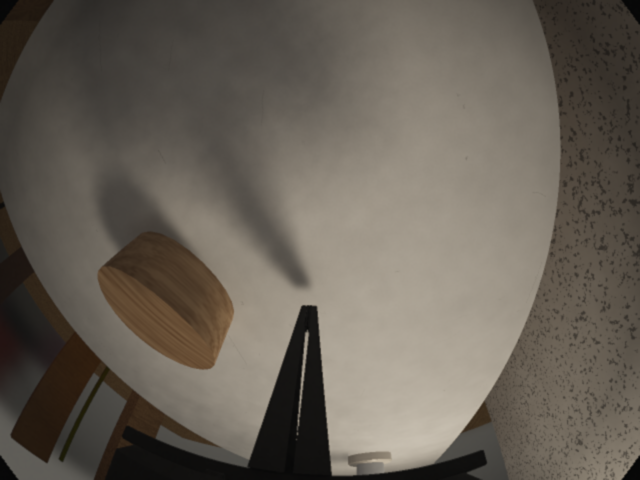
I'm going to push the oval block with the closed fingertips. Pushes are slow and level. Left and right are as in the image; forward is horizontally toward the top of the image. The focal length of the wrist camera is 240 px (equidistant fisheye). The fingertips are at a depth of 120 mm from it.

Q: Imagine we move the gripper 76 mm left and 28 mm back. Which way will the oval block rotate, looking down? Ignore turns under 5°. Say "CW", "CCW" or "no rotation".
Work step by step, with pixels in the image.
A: The push goes from (309, 308) to (196, 329).
In the image, it goes mostly left.
The center of mass is at (167, 302). Projected to the push's height, it's at (175, 292).
The push's line passes below the center of mass.
Pushing left, below the center of mass, turns it clockwise.
Answer: CW

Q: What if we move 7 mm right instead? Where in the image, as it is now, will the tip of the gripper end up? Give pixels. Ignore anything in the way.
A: (322, 308)

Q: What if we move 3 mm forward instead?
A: (309, 304)
